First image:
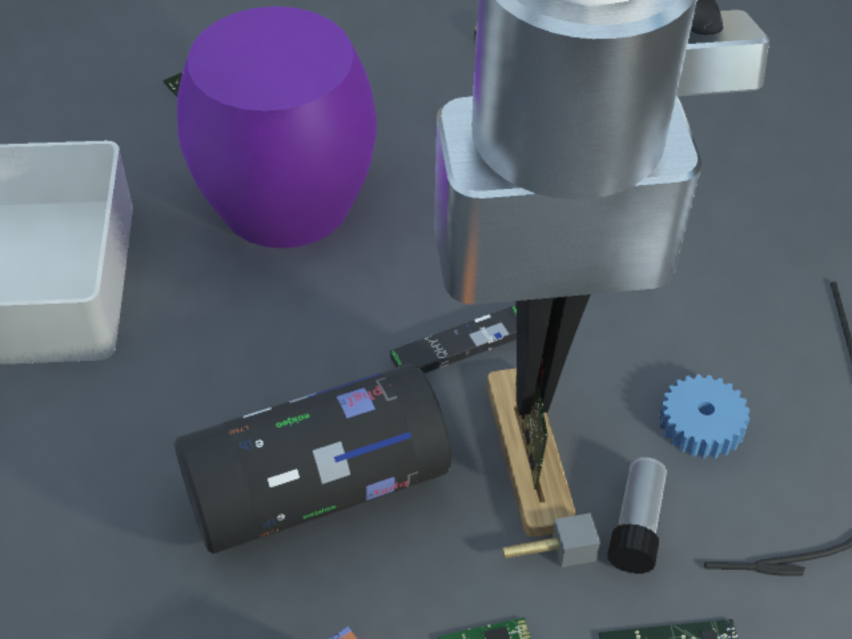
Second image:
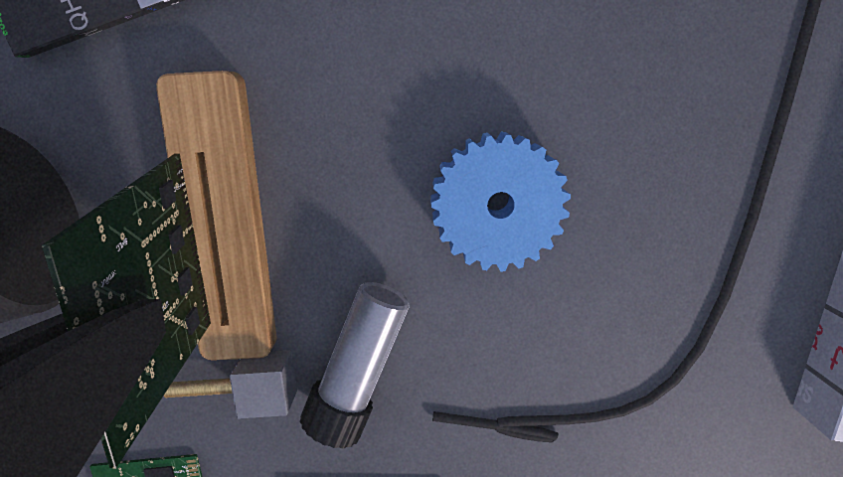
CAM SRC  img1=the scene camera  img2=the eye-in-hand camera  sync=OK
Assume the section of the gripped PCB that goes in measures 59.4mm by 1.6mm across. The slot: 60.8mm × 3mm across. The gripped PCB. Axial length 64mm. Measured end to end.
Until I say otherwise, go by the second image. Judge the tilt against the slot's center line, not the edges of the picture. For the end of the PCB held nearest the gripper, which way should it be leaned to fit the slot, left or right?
right
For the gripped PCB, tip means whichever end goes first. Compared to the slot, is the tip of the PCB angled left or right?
Right.
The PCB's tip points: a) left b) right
b
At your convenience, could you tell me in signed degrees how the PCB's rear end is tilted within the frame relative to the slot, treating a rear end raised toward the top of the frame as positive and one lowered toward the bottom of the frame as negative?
-10°
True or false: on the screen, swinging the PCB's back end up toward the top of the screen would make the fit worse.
False
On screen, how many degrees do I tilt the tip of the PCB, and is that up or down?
10°, down
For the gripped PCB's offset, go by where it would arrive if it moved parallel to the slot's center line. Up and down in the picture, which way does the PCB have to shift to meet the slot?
Down
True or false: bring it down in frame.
True
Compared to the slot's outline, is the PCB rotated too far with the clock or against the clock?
with
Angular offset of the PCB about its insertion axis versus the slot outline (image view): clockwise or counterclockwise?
clockwise
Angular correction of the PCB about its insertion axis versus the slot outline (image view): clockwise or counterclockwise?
counterclockwise
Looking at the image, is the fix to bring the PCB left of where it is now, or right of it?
The fix is to bring it right.
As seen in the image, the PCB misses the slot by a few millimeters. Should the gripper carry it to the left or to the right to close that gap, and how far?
To the right, 1.7 mm
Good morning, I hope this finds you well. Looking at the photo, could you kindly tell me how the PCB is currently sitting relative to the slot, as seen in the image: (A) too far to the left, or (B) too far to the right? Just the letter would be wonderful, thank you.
A
